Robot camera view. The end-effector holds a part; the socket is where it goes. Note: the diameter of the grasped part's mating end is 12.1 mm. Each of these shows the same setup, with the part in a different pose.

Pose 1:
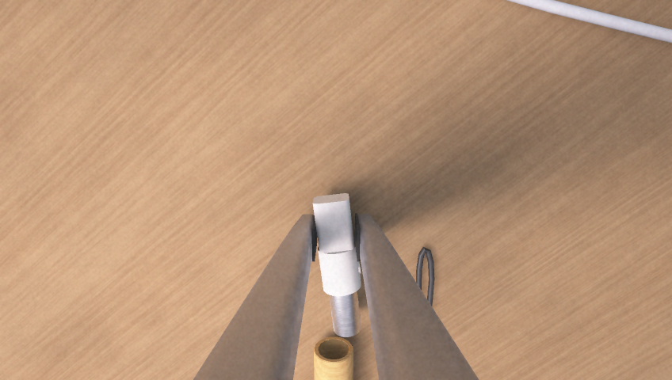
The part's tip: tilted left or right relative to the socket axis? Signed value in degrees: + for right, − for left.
7
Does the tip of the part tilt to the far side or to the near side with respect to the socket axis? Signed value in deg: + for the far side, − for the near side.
0
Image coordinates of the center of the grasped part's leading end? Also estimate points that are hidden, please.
(347, 328)
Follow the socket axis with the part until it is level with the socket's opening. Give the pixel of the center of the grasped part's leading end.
(347, 351)

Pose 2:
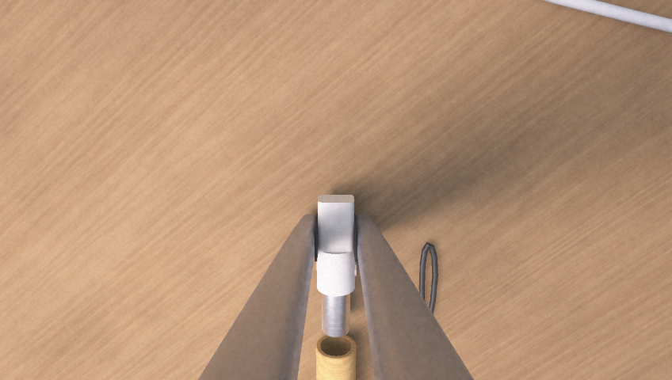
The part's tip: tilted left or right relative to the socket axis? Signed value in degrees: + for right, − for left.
0
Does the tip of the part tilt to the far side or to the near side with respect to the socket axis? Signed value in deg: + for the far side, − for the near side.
0
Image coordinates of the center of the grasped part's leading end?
(336, 329)
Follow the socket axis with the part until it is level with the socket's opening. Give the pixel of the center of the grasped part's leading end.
(336, 345)

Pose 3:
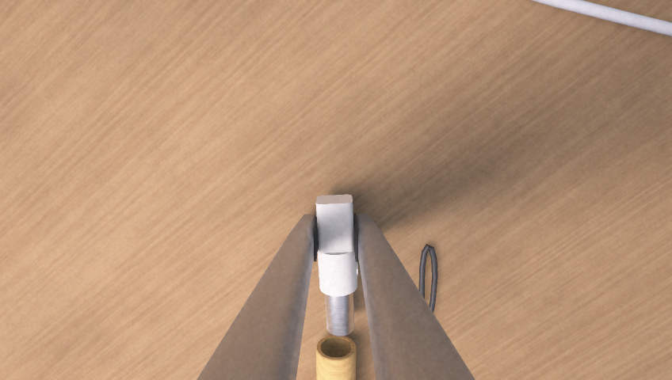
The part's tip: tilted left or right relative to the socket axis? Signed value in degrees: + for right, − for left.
3
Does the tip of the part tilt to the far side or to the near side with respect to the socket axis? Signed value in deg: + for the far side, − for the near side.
2
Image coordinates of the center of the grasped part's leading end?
(340, 327)
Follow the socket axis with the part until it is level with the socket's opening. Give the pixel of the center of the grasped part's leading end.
(340, 345)
